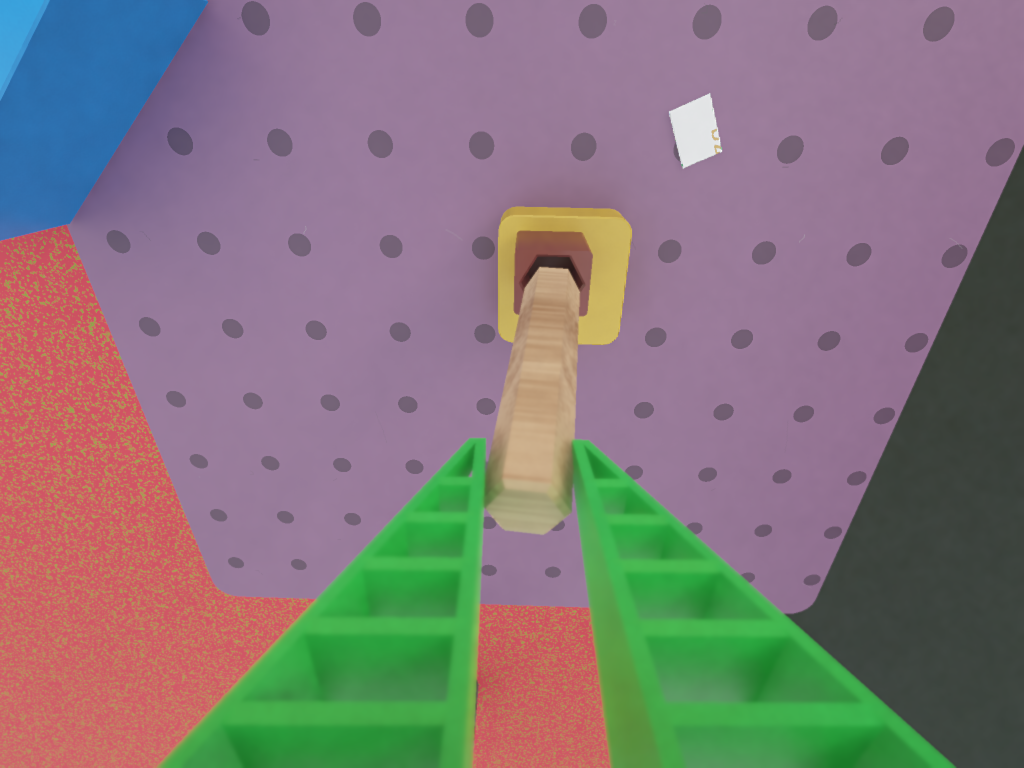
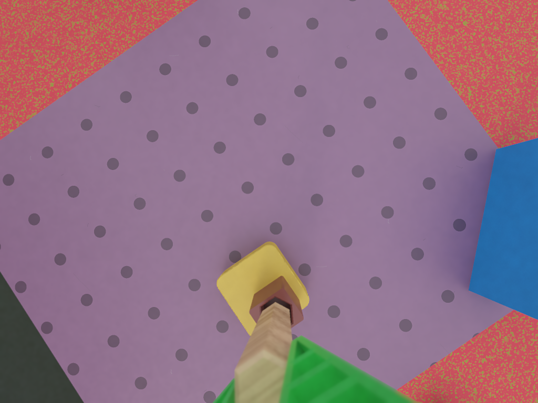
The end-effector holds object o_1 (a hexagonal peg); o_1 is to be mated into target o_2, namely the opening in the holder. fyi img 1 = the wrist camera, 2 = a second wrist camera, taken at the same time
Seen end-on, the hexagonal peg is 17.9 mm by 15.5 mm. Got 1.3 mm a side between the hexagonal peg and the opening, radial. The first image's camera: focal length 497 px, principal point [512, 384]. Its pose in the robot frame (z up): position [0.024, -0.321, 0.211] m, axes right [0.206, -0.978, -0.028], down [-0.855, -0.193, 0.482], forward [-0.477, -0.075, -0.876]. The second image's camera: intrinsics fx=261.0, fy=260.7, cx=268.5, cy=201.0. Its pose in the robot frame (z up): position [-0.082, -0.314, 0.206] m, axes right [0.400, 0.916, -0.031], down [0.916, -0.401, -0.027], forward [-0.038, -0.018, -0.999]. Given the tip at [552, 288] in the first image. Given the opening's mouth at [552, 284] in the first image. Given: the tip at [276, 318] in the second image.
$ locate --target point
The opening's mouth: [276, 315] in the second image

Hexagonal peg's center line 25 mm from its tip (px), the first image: [547, 329]
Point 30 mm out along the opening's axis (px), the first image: [556, 316]
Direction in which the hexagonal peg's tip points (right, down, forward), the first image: [0.12, -0.63, 0.77]
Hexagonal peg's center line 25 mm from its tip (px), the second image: [274, 328]
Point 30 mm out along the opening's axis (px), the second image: [276, 340]
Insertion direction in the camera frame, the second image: [0.03, 0.03, 1.00]
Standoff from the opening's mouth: 4 mm
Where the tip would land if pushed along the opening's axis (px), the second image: [276, 315]
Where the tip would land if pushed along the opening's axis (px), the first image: [551, 284]
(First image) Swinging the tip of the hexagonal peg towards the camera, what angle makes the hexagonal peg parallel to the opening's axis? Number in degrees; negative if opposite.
-10
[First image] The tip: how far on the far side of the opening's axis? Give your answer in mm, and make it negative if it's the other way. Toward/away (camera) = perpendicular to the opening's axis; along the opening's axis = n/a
0
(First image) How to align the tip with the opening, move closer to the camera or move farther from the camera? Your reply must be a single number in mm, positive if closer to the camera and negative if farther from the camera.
0
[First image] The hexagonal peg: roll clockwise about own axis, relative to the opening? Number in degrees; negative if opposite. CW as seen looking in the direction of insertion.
1
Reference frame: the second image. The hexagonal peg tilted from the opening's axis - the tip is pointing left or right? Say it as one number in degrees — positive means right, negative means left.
2
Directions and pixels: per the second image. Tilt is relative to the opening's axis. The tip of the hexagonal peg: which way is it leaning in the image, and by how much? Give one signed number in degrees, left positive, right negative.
-2°
